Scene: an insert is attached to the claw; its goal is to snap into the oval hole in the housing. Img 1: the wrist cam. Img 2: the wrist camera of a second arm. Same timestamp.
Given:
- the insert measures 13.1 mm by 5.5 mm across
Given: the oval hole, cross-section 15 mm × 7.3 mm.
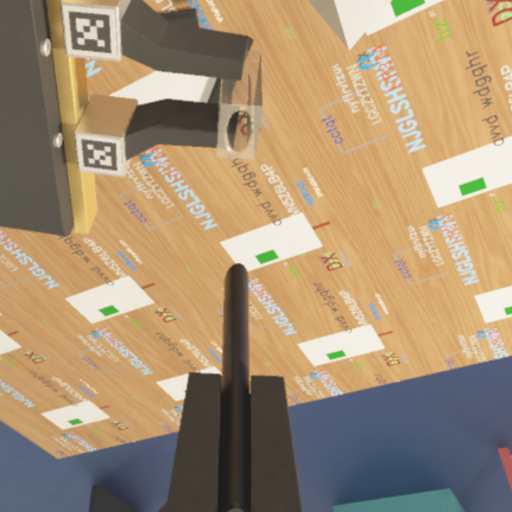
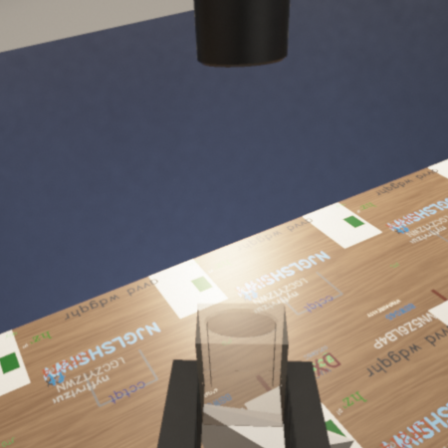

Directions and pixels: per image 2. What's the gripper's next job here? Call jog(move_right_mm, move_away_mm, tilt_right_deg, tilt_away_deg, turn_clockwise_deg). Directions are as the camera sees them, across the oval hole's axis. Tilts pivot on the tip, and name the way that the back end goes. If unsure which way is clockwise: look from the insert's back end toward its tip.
jog(-0.6, 0.0, 0, 0, 0)

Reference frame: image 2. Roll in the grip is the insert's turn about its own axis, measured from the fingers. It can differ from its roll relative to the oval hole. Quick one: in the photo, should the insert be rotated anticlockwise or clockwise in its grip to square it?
It should be rotated anticlockwise in its grip.

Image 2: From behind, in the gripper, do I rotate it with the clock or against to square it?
against
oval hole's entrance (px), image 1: (238, 132)
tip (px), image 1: (236, 279)
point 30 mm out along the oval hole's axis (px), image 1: (237, 201)
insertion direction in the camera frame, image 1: [0.11, -0.71, 0.69]
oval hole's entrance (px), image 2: (241, 322)
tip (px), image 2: (241, 61)
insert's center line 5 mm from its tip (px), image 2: (241, 26)
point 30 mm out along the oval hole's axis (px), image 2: (239, 209)
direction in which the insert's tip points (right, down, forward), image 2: [0.08, 0.77, 0.63]
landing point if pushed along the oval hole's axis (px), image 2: (243, 322)
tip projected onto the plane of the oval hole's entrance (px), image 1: (238, 134)
